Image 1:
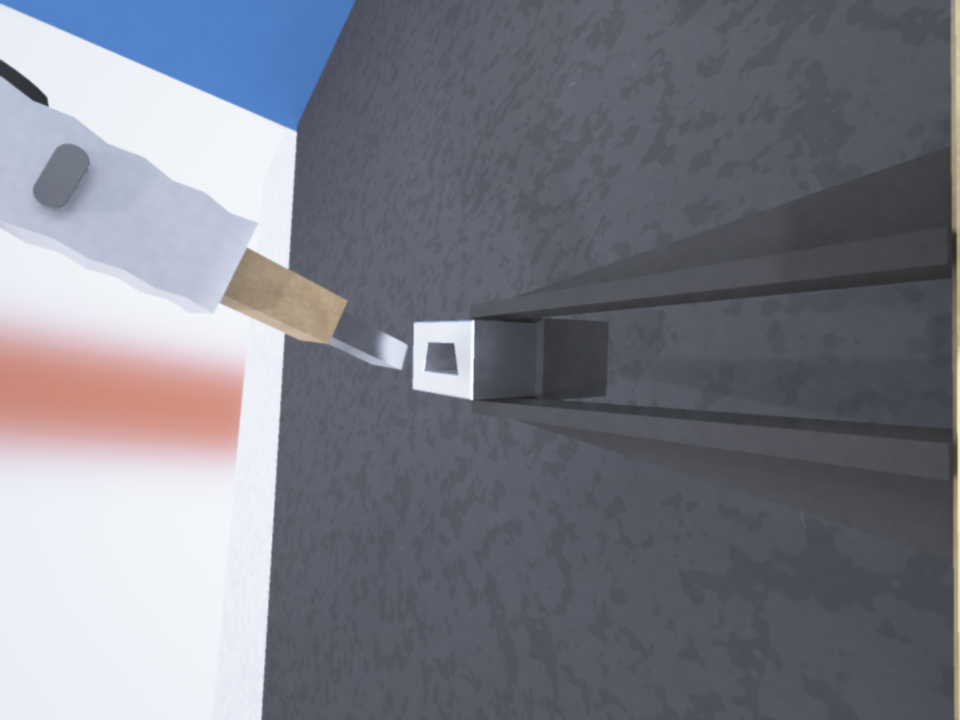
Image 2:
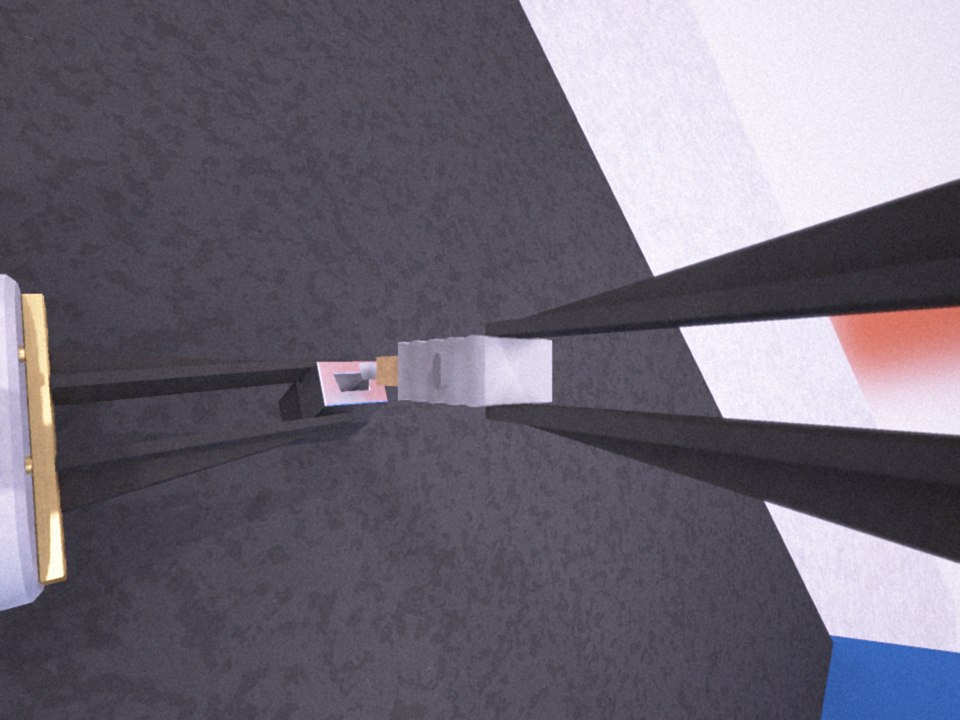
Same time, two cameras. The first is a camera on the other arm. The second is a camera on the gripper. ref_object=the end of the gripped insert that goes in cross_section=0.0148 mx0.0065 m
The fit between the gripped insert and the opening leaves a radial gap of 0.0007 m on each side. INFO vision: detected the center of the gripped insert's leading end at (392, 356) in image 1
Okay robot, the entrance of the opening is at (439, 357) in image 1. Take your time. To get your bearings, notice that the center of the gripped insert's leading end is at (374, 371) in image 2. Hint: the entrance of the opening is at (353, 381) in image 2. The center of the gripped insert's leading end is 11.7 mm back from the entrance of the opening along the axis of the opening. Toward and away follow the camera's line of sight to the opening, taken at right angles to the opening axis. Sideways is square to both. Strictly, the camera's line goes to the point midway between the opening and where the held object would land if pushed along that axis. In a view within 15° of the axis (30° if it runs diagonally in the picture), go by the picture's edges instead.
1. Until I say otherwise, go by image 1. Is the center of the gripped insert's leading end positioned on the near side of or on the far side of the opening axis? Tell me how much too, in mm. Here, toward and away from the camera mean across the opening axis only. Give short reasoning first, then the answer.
Image 1: tip at (392, 356), opening at (439, 357)
Image 2: tip at (374, 371), opening at (353, 381)
Let g be the gap along the axis, d the offset away from image 1's camera, and s the offset downward in image 1
s ≈ -0.5 mm
In image 1 it looks 12.1 mm out along the axis: 0.84 g + 0.55 d = 12.1
In image 2 it looks 2.9 mm across the axis (down is positive): 0.58 d - 0.81 s = 2.9
Solving: g = 11.6 mm, d = 4.3 mm
So: far side, 4.3 mm

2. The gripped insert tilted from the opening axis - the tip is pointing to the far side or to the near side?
far side

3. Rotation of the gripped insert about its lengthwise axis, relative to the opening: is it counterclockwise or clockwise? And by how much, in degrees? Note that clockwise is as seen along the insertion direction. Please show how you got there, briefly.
Across its tip, its midline runs from (387, 367) to (397, 344)
Matched to the opening, that would run from (388, 367) to (397, 344)
So it's rolled about 2° clockwise
So: clockwise, 2°

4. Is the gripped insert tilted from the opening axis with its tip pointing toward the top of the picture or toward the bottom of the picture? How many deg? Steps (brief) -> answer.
Tip at (392, 356)
50 mm back along its center line: (189, 256)
If it were straight, that would be at (164, 357)
The difference has a component of 101.4 px toward the top of the picture
At about 5.09 px/mm, that's 101.4 / 5.09 = 19.9 mm
Its rear end leans asin(19.9 / 50) = 23° that way, so its tip points toward the bottom of the picture
So: down, 23°
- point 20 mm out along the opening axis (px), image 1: (369, 358)
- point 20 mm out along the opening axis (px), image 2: (373, 362)
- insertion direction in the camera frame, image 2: [-0.57, 0.41, 0.71]
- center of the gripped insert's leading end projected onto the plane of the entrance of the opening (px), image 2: (363, 382)
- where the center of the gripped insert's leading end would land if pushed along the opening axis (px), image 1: (431, 355)
